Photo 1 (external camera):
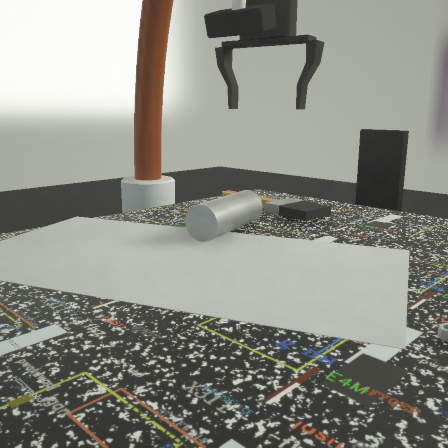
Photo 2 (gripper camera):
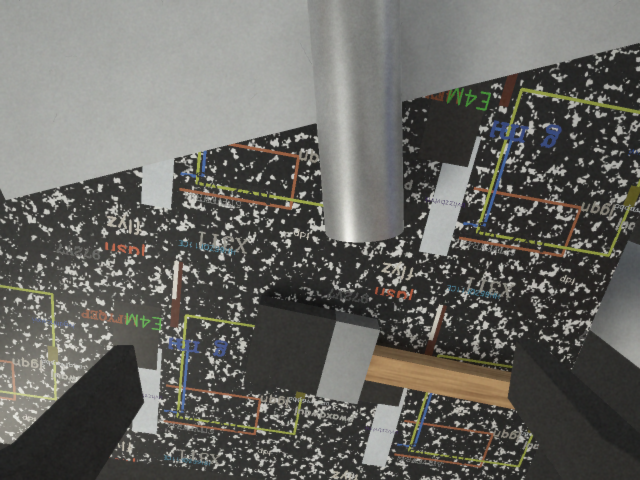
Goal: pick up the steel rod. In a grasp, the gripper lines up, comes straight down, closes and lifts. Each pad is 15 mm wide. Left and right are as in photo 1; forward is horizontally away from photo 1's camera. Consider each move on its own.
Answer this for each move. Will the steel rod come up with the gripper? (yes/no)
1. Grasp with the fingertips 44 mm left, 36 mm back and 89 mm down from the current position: no
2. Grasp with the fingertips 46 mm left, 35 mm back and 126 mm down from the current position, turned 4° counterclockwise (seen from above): yes
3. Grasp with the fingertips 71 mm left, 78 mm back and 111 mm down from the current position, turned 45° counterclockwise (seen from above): no
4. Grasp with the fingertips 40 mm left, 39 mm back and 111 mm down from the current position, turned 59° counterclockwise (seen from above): no
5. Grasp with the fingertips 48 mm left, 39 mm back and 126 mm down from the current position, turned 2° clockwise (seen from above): yes
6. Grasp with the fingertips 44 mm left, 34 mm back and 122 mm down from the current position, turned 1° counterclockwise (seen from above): yes
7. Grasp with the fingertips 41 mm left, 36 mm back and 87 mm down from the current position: no
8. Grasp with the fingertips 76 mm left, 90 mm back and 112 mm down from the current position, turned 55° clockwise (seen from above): no
